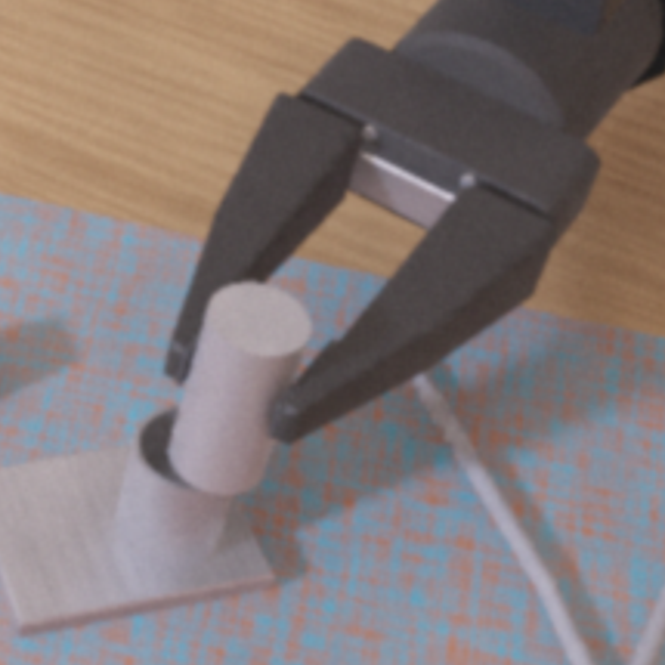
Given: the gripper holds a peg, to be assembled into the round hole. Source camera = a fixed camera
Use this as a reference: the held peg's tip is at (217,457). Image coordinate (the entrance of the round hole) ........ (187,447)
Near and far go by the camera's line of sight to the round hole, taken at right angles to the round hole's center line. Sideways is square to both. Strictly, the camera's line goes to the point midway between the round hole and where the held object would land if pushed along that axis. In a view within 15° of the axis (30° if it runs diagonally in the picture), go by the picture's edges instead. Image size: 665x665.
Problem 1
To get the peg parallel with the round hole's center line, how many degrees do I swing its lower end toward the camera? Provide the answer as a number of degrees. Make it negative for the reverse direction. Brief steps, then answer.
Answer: If it were straight, the peg would be seen about 39° from end-on
It's seen about 43° from end-on
Its top leans 43 - 39 = 4° away from the camera, so its lower end points toward the camera
Answer: -4

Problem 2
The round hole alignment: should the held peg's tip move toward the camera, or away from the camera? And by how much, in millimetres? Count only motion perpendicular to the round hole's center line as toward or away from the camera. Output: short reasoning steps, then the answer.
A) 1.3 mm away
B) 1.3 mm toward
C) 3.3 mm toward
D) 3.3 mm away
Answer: Lower end at (217,457), round hole at (187,447)
Gap along the axis ≈ 2.9 mm
Pushed straight in, it lands at (215,463)
Its miss has a component of 8.4 px toward the camera
Scale that way ≈ 2.54 px/mm
Offset = 8.4 / 2.54 = 3.3 mm
Answer: D
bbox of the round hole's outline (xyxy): [138, 409, 236, 486]
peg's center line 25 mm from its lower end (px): (233,402)
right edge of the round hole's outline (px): (235,460)
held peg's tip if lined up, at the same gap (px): (188,441)
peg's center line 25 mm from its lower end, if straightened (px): (230,406)
